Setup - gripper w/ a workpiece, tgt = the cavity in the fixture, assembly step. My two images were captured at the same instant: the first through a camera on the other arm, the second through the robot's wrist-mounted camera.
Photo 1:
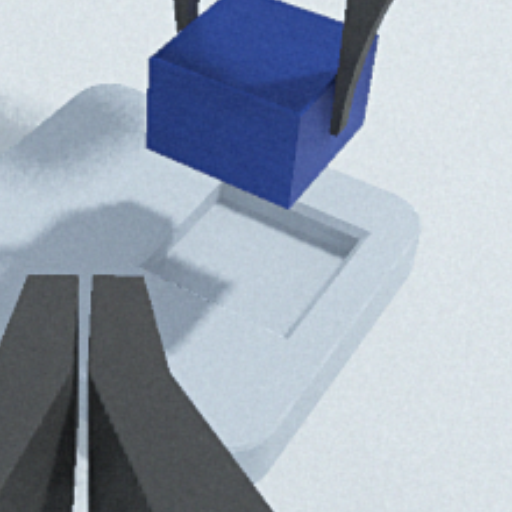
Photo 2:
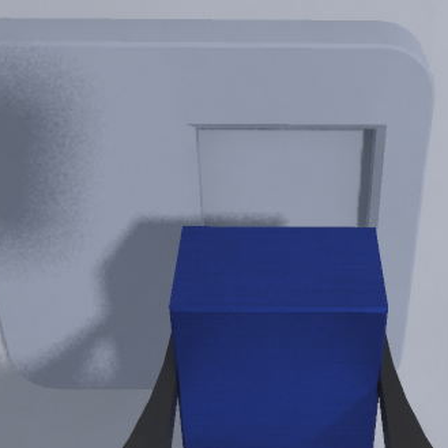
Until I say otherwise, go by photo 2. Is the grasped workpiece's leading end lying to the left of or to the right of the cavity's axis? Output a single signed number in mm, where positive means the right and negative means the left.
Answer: -1.5

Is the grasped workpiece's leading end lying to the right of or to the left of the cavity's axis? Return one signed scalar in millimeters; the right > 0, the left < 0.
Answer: -1.5

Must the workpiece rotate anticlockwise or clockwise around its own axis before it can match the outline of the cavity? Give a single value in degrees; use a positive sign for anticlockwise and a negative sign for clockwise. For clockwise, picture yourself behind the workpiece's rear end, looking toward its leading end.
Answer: 0

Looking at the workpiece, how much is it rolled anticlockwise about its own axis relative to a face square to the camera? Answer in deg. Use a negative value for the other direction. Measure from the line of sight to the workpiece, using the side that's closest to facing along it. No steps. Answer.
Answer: 0

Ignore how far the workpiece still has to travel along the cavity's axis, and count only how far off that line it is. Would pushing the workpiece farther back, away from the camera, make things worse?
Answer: Yes

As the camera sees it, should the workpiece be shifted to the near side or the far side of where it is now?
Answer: the near side
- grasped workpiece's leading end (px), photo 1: (255, 138)
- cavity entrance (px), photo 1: (251, 247)
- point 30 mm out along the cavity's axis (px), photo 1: (261, 156)
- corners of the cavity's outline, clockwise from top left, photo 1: (223, 174), (361, 233), (284, 330), (139, 260)
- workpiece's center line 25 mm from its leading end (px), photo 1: (264, 51)
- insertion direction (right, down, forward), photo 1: [0.01, 0.77, 0.63]
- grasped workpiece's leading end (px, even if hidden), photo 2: (278, 301)
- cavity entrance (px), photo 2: (285, 210)
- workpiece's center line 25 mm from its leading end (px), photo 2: (278, 381)
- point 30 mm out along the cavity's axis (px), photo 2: (285, 283)
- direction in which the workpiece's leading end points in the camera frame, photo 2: [0.00, -0.63, 0.78]
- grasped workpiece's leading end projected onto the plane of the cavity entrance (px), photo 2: (279, 213)
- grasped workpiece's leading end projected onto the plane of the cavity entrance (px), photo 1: (245, 246)
